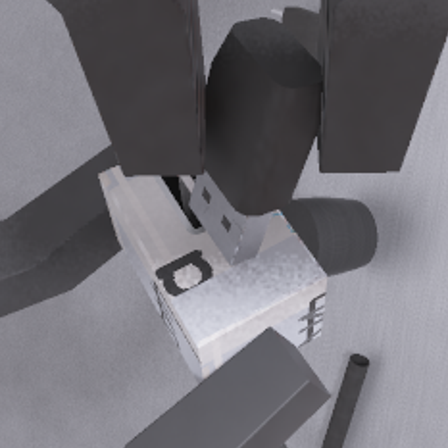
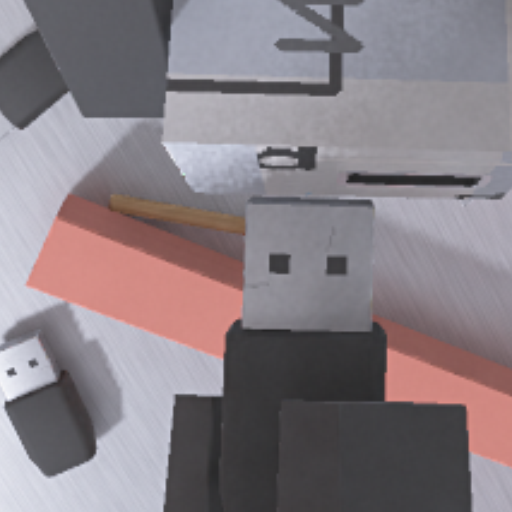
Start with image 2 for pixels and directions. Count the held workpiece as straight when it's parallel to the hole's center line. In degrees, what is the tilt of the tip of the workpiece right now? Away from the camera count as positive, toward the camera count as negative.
-16°
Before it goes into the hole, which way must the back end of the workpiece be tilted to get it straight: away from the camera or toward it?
The back end must be tilted 16° toward the camera.
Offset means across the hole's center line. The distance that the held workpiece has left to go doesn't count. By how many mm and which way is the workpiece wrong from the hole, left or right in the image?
9.7 mm left
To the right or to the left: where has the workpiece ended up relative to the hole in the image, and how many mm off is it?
To the left, 9.7 mm
